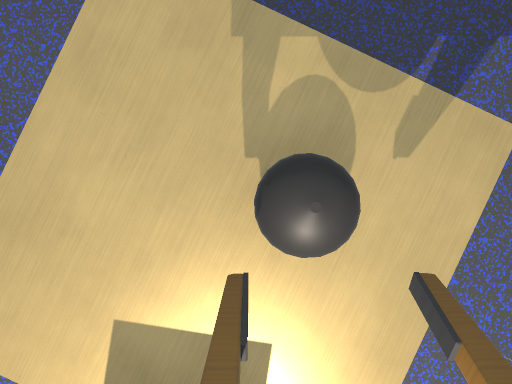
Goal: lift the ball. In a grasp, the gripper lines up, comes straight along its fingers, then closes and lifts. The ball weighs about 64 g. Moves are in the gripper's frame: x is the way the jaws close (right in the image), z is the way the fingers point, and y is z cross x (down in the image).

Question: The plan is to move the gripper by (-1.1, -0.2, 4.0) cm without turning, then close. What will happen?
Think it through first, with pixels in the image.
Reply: Open fingertips: (231, 226) and (364, 226)
Their height above the table: 2.8 cm
Way in: clear.
The fingers overlap it by 2.4 cm from their tips.
Width at the pads: 5.5 cm
Once gripped, the pads press on it about 20° from head-on.
Weight: about 64 g
Center of mass: (305, 205)
The pads can hold that.
Answer: It's held firmly, and lifts cleanly.
